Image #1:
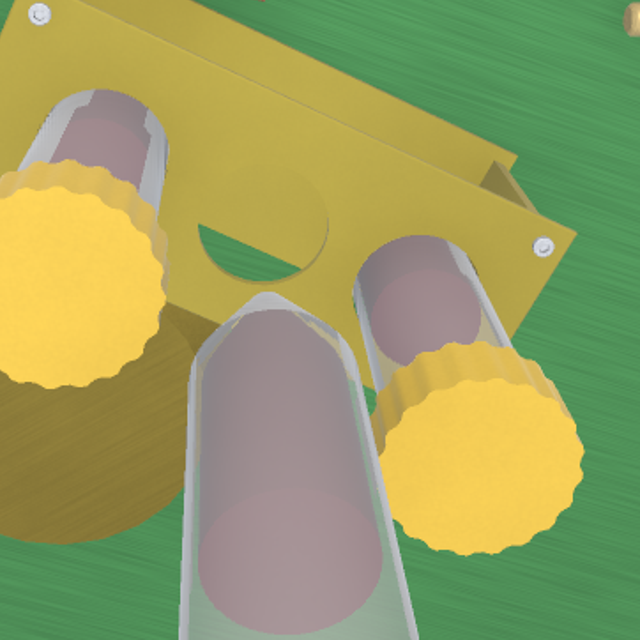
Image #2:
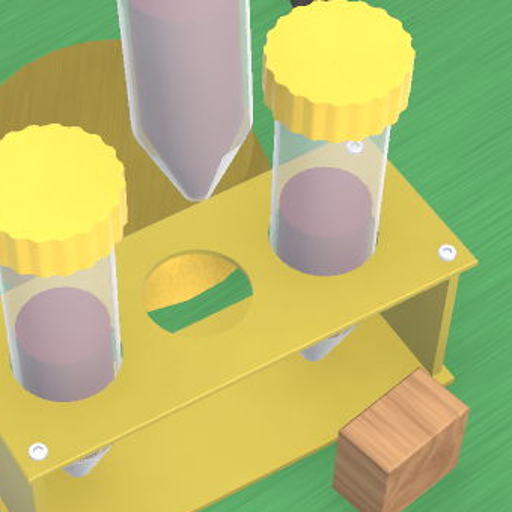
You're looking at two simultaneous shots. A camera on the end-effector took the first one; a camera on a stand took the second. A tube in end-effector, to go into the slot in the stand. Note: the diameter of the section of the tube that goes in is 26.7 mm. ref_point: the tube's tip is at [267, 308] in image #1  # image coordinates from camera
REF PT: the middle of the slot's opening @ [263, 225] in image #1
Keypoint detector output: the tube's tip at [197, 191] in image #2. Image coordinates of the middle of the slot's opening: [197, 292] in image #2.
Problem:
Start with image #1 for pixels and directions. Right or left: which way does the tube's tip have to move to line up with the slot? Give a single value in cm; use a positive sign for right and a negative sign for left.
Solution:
0.04
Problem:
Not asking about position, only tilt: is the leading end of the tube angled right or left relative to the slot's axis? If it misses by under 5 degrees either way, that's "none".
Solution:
none
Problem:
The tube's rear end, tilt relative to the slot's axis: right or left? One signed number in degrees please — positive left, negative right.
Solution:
-1
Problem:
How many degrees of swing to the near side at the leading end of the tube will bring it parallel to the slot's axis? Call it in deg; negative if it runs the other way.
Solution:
-3
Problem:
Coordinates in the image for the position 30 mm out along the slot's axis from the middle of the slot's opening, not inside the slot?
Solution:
[267, 288]
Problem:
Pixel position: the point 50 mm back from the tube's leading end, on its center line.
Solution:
[284, 493]
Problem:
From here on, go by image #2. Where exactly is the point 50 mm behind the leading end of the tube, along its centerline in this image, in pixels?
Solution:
[185, 30]
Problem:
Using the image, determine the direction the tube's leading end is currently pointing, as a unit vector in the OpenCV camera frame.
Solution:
[0.10, 0.59, 0.80]
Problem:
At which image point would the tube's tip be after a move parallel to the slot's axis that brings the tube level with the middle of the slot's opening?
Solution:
[197, 291]
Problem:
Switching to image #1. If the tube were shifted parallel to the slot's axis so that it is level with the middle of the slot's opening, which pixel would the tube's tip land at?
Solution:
[261, 225]
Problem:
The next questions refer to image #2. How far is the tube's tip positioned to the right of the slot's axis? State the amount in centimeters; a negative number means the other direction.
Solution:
0.02
